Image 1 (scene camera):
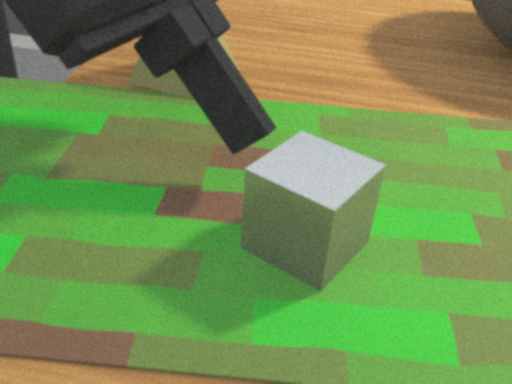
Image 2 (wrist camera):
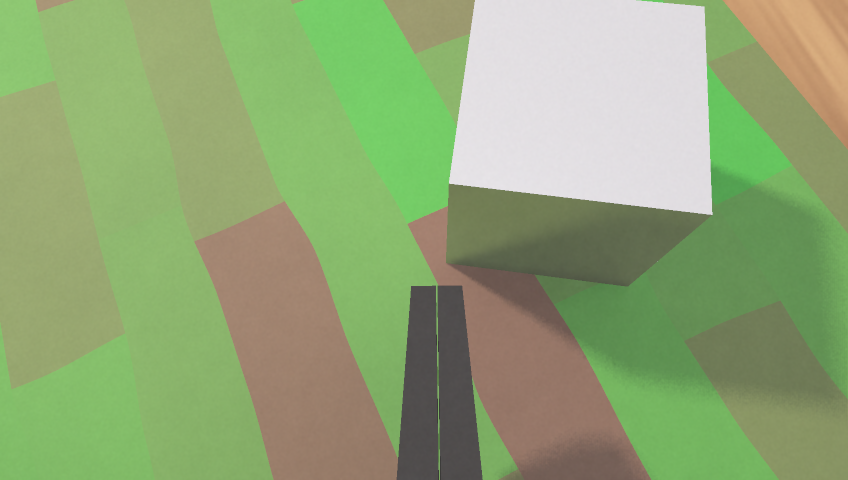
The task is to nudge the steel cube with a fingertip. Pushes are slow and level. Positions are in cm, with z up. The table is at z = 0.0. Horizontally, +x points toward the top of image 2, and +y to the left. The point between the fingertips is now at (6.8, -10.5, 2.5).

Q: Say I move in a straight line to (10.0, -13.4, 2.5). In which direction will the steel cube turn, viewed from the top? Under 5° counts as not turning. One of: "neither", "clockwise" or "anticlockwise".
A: anticlockwise

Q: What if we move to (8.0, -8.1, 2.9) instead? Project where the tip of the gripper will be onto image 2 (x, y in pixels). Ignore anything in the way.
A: (295, 274)
